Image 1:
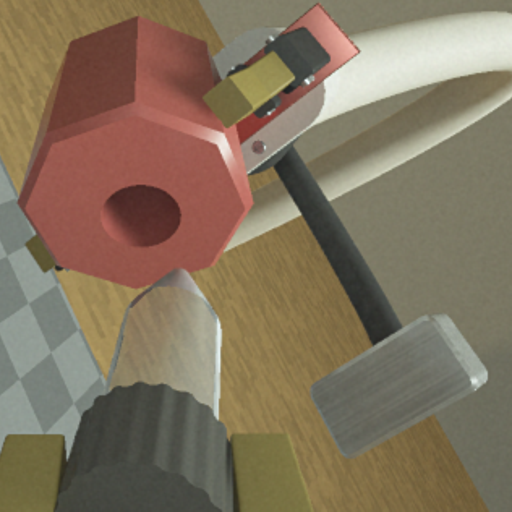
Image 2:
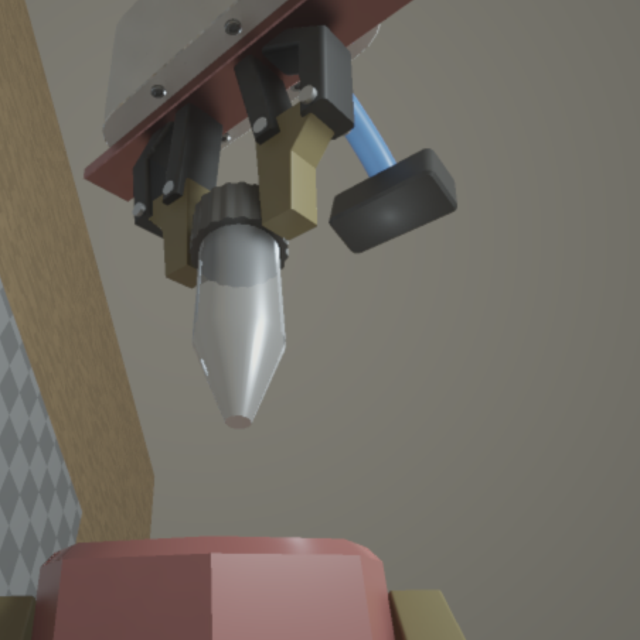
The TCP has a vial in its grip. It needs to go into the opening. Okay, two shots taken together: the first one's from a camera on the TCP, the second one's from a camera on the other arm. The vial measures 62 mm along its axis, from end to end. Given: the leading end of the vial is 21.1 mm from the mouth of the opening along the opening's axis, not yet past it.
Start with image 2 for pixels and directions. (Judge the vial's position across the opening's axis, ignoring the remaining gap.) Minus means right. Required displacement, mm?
6.7 mm
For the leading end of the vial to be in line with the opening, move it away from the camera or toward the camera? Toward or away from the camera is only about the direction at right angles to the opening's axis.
away
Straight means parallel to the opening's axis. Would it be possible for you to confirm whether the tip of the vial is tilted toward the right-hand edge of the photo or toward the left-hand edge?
It is tilted toward the left-hand edge.
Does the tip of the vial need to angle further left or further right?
Further right
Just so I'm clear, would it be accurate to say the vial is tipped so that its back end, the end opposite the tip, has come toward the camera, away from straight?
No
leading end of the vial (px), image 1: (179, 277)
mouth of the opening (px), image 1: (141, 217)
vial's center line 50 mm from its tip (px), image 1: (151, 461)
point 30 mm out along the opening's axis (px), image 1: (139, 308)
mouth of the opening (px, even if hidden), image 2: (206, 548)
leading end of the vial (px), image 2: (238, 422)
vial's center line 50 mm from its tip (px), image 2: (238, 248)
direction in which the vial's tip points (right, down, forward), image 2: [-0.05, 0.67, -0.74]
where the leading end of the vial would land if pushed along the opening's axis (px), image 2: (243, 545)
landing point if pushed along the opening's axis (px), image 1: (175, 217)
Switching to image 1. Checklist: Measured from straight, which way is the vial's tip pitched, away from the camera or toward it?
The tip is pitched 12.9° away from the camera.
